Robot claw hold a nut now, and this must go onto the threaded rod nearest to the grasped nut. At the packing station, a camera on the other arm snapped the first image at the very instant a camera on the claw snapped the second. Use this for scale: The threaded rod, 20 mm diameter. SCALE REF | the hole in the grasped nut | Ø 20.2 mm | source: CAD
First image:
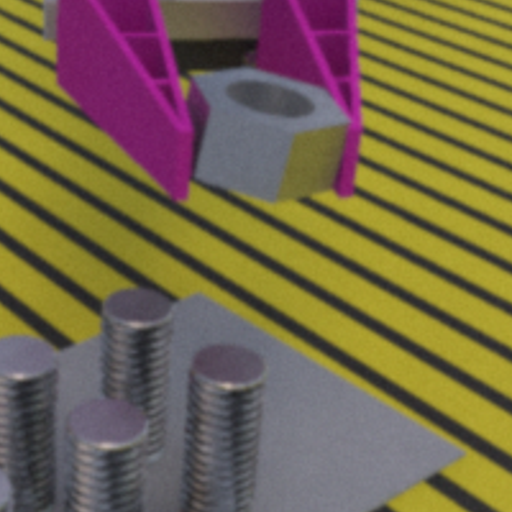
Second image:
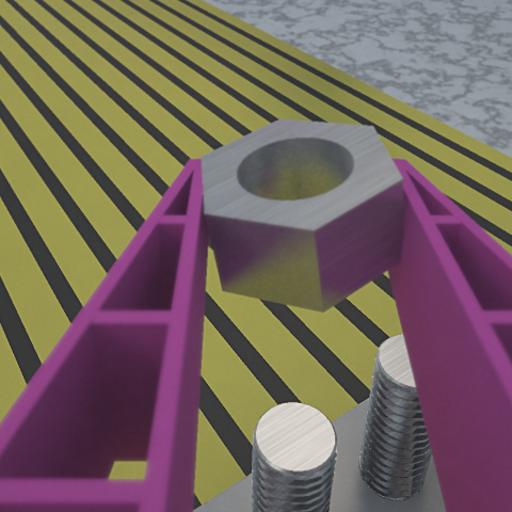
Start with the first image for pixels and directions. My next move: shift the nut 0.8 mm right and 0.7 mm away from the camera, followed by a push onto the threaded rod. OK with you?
No. That move goes the wrong way. Tilt the nut's rear end 9 degrees left and 2 degrees toward the camera, pivoting on its lower end. Move the nut 0.8 mm left and 0.7 mm away from the camera. Then guide it straight on.
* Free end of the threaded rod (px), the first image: [229, 363]
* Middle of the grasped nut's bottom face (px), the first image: [251, 167]
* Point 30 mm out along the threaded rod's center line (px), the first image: [239, 259]
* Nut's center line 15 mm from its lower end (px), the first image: [267, 106]
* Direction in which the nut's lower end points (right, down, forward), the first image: [-0.15, 0.86, 0.49]
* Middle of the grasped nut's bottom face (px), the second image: [304, 244]
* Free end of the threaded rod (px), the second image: [295, 435]
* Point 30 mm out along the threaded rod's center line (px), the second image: [301, 342]
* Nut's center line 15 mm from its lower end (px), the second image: [295, 176]
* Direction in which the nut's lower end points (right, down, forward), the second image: [0.15, 0.83, 0.53]
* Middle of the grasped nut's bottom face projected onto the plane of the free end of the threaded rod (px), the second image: [292, 431]
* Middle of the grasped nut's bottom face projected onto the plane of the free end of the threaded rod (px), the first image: [232, 365]
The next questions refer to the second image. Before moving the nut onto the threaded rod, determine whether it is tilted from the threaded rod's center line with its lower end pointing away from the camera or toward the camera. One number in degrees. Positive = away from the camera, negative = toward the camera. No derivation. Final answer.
1
